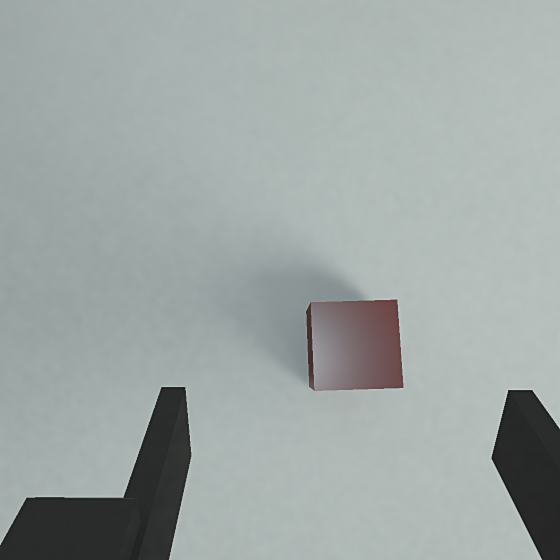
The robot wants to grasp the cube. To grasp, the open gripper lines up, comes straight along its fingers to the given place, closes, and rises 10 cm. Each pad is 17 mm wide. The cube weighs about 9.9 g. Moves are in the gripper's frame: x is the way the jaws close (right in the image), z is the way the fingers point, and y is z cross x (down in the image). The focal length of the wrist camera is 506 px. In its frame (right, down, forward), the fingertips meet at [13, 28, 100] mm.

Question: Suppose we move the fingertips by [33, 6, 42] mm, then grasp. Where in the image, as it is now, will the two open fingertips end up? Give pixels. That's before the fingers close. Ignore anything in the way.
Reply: [336, 336] and [555, 338]

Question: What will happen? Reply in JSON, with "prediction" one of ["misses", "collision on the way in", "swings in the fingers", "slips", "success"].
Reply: {"prediction": "collision on the way in"}

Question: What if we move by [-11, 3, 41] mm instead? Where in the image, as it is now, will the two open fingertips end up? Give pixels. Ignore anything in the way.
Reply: [174, 325] and [398, 327]
